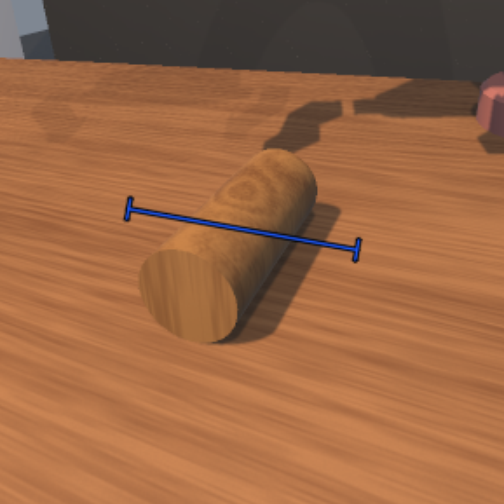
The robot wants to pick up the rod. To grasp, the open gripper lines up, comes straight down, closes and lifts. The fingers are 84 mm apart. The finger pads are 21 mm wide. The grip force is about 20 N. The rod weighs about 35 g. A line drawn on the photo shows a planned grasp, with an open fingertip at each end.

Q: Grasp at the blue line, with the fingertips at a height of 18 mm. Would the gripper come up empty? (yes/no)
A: no
